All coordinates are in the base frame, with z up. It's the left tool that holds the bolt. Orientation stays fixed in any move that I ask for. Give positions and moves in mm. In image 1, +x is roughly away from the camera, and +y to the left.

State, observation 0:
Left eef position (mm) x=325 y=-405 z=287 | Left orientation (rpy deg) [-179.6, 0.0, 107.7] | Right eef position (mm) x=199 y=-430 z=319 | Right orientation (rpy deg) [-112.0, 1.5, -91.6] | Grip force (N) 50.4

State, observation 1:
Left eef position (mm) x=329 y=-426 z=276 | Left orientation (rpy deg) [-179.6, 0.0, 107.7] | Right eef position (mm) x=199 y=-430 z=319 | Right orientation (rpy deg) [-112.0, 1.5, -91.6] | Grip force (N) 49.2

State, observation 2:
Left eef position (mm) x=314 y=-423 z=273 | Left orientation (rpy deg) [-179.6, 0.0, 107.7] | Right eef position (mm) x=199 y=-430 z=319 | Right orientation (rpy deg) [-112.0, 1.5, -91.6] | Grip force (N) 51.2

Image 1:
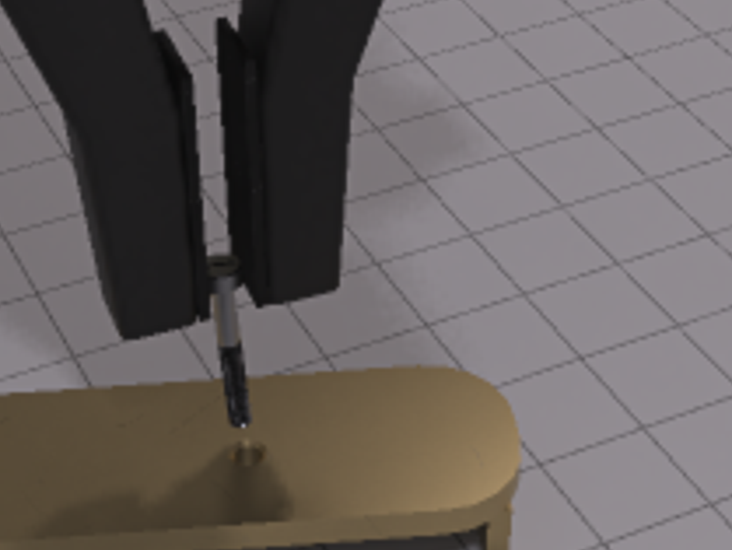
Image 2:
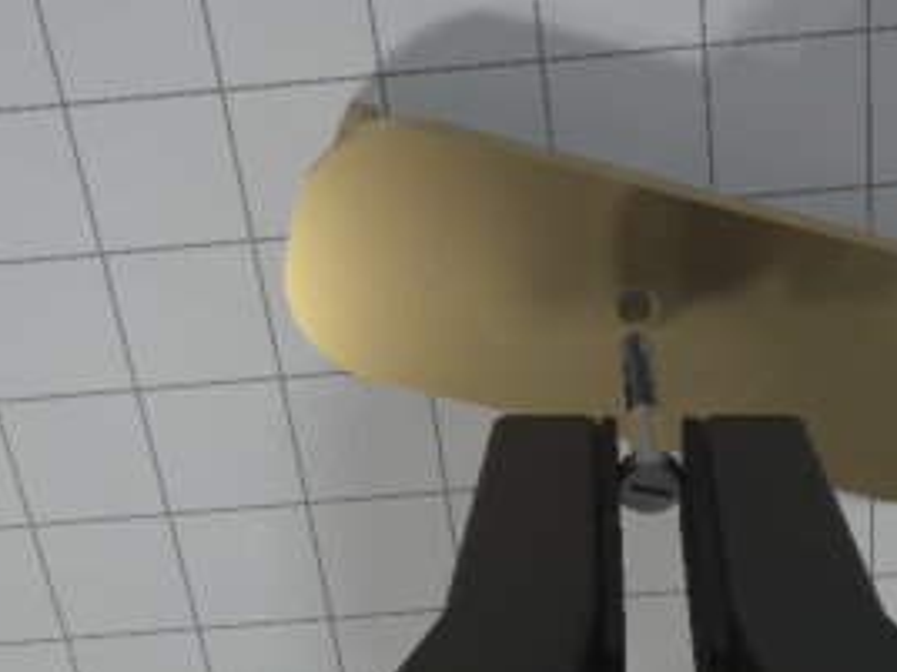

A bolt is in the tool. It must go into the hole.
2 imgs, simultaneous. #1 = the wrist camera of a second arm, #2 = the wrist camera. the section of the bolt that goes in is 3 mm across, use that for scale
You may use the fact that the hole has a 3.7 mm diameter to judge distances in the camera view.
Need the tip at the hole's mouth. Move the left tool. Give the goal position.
x=312 y=-424 z=270

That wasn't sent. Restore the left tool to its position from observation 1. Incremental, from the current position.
x=15 y=-3 z=3
